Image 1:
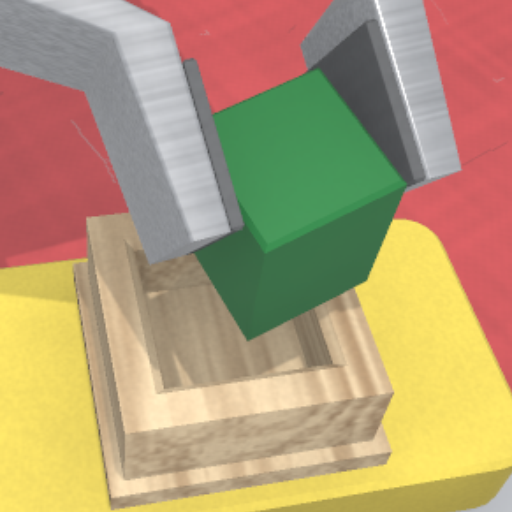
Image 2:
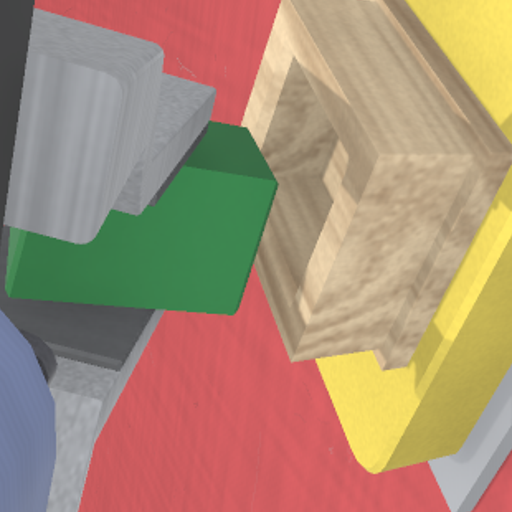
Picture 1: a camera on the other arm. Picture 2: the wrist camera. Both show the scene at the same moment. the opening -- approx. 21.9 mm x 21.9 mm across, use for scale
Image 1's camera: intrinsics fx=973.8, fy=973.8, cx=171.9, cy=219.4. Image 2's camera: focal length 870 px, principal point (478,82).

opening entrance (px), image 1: (230,299)
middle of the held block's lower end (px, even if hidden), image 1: (271,257)
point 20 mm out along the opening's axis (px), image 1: (246,199)
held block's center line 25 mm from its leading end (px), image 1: (293,152)
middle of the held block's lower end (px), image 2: (245,216)
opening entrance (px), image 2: (287,170)
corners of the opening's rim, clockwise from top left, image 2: (285,51), (343,160), (289,294), (242,178)
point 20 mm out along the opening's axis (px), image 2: (123,172)
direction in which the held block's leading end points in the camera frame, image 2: [0.84, 0.21, 0.49]
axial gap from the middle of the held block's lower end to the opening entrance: 4.8 mm
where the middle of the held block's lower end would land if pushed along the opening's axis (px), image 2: (281,215)
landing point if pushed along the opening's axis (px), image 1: (267,279)

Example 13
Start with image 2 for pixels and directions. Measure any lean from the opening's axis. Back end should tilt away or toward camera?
toward

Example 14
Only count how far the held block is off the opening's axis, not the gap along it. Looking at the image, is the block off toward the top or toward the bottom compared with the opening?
It's off toward the bottom of the image.

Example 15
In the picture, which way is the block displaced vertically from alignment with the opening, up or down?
Down

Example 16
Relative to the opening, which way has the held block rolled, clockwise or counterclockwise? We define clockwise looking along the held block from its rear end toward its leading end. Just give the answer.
counterclockwise

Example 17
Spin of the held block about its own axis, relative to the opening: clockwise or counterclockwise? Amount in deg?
counterclockwise, 17°

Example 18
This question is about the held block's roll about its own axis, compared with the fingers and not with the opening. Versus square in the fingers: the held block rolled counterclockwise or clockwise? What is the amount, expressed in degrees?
counterclockwise, 8°

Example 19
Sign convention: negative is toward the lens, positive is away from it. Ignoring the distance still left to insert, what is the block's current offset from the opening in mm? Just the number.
2.0
